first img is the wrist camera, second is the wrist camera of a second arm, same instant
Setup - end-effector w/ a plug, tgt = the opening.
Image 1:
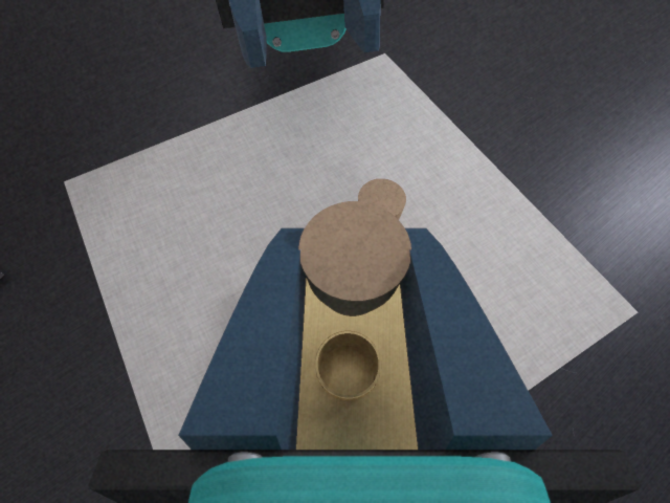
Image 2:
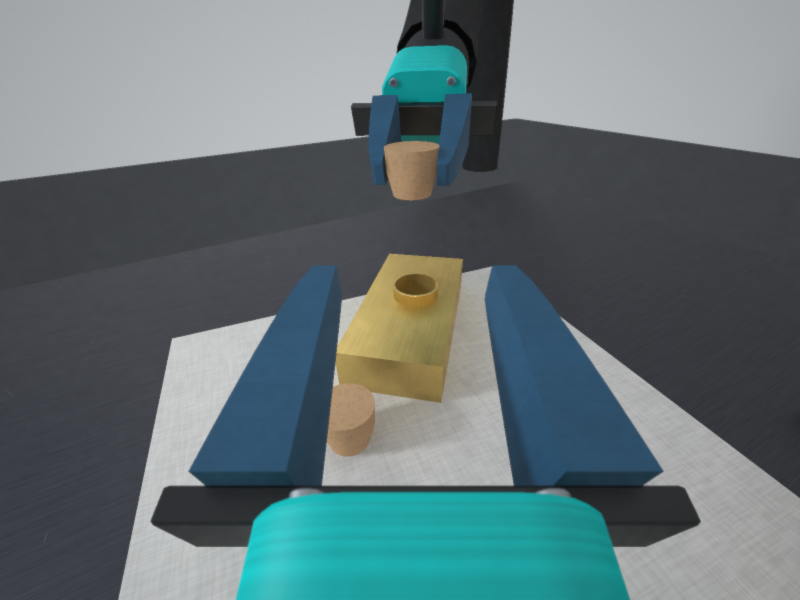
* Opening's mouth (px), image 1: (348, 363)
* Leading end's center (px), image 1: (352, 284)
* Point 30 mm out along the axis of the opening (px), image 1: (349, 348)
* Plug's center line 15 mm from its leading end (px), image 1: (353, 264)
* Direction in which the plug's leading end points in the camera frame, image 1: [0.00, 0.43, 0.90]
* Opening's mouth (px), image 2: (415, 284)
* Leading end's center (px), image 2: (412, 194)
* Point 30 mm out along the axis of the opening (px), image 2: (415, 243)
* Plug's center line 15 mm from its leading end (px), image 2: (411, 166)
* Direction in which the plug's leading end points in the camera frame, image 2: [0.03, 0.84, 0.54]
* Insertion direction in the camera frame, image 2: [0.03, 0.84, 0.54]
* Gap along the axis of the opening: 65.1 mm
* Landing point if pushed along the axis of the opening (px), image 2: (413, 293)
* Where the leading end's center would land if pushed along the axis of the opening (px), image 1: (347, 337)

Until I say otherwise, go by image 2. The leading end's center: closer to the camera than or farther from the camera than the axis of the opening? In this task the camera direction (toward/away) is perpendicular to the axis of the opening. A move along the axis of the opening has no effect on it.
Closer

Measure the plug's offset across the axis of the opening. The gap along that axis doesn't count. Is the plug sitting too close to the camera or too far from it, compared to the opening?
Too close

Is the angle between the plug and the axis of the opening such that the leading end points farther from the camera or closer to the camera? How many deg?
0.0°

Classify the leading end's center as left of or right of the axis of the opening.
Left

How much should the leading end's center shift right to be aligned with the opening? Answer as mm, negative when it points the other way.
1.5

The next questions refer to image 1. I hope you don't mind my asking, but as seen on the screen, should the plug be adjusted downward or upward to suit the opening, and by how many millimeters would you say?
Downward, 12.2 mm

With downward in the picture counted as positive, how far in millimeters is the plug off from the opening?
-12.2 mm
